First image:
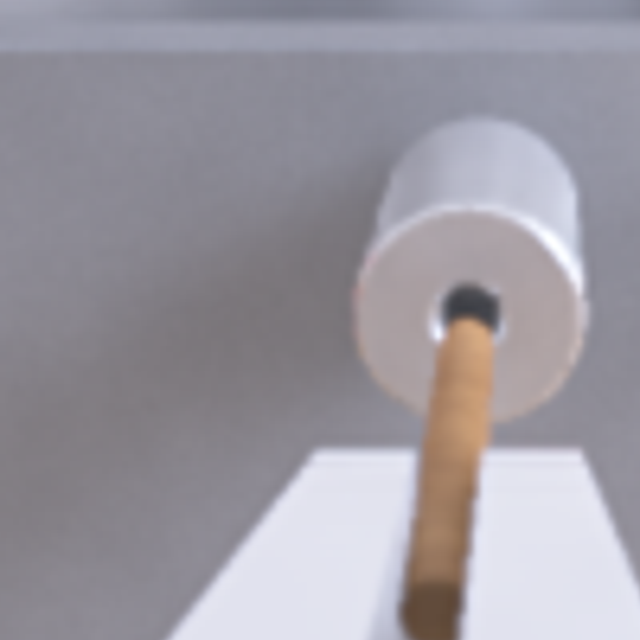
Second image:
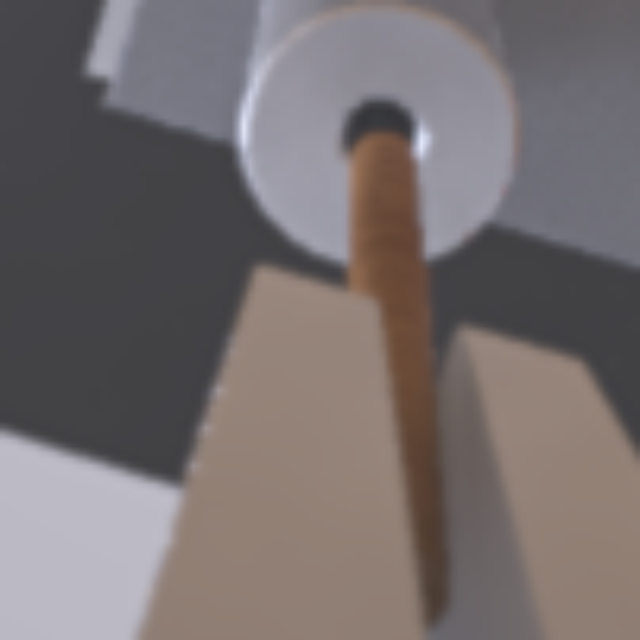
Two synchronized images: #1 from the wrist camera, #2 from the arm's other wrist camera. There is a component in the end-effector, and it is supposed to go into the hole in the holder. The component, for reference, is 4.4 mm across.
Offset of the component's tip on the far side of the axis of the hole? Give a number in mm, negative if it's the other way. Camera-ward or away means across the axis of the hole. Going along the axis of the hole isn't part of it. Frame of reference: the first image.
0.5
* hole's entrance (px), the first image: [469, 317]
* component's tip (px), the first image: [466, 347]
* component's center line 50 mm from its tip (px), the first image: [436, 612]
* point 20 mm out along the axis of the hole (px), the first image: [460, 395]
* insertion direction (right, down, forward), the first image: [0.00, -0.28, 0.96]
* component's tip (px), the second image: [384, 164]
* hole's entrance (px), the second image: [380, 138]
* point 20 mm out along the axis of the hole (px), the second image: [383, 253]
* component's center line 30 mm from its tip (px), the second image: [390, 371]
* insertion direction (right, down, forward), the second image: [0.00, -0.25, 0.97]
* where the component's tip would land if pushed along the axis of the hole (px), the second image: [383, 131]
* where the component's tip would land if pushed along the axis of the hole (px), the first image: [469, 323]
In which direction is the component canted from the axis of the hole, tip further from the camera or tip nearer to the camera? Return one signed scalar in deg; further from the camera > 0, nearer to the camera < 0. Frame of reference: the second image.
0
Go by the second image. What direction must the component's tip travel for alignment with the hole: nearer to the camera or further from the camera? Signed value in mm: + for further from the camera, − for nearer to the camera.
0.5
